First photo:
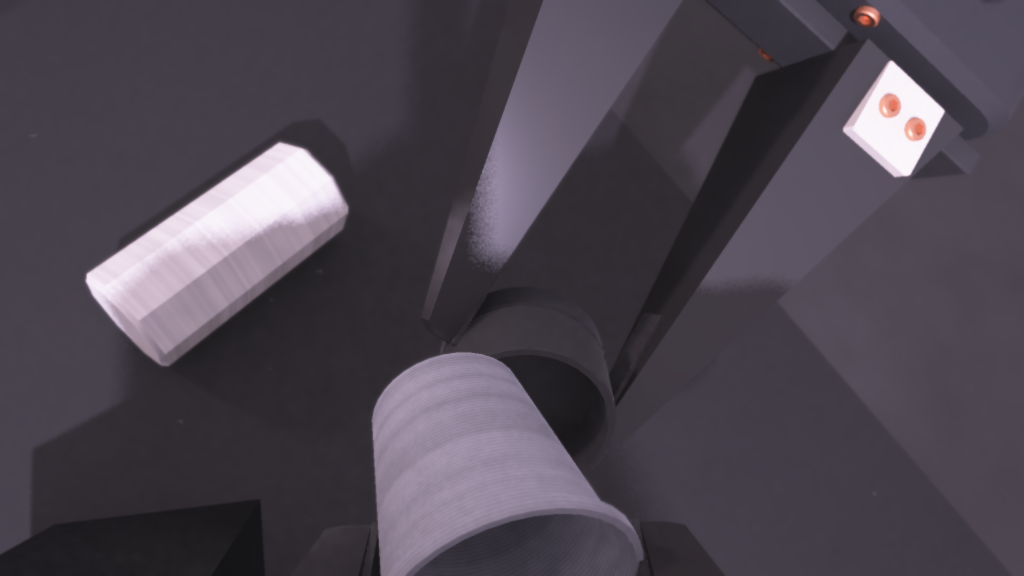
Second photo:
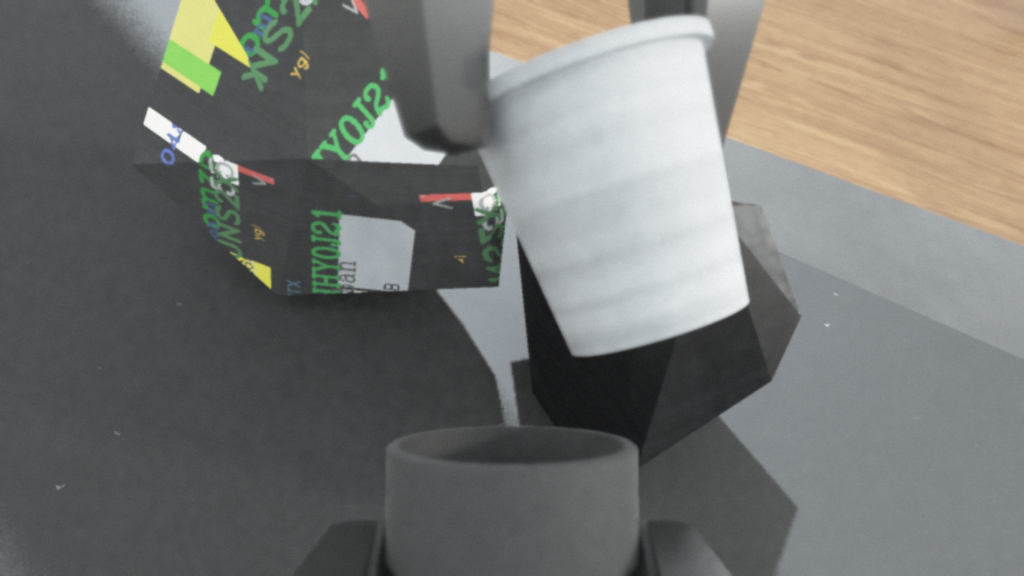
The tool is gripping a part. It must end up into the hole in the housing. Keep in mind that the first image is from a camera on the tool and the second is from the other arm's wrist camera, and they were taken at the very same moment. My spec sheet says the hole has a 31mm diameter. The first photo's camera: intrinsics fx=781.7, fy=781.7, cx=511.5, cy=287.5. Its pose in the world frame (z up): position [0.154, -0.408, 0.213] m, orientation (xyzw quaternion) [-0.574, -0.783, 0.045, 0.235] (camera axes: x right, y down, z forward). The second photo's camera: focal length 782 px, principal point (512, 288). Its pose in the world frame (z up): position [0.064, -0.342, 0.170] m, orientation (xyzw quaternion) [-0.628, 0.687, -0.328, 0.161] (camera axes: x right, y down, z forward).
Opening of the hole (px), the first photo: (524, 425)
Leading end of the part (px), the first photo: (448, 411)
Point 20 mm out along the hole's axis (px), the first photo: (528, 502)
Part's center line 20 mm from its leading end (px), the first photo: (482, 511)
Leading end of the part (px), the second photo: (658, 326)
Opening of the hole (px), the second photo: (512, 443)
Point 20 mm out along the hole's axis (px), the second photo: (512, 297)
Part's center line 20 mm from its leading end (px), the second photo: (612, 181)
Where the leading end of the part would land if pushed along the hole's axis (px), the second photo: (659, 448)
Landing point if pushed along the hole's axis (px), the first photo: (453, 356)

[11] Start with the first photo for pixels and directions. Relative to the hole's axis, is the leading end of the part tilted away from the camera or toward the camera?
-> Toward

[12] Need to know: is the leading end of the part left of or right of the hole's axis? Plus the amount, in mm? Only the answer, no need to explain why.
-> 13.0 mm left

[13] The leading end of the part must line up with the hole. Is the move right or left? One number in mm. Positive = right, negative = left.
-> 13.0

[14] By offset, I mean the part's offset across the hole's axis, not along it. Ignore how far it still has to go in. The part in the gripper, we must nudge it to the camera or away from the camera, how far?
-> Away from the camera, 14.9 mm.

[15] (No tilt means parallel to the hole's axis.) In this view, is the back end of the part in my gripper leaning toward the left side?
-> No
